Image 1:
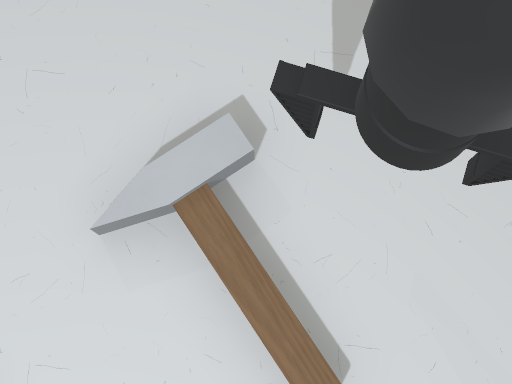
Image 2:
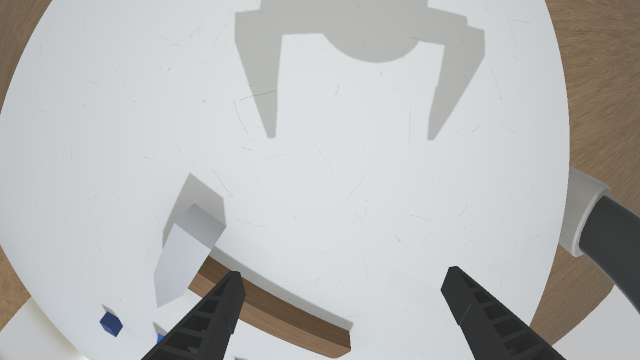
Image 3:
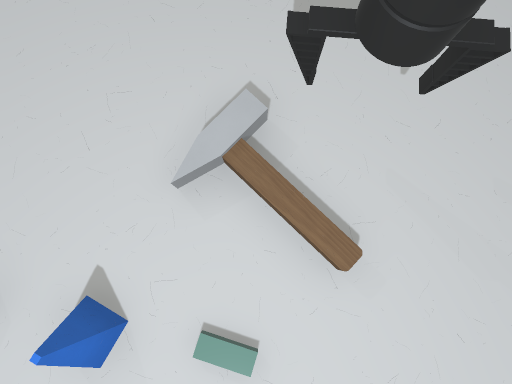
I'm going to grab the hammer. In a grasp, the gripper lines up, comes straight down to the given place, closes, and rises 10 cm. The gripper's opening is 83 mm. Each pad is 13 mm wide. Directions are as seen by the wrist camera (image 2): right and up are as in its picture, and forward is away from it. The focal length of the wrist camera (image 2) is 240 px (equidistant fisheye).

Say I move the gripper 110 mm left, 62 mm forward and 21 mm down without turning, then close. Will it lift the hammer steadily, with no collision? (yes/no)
yes
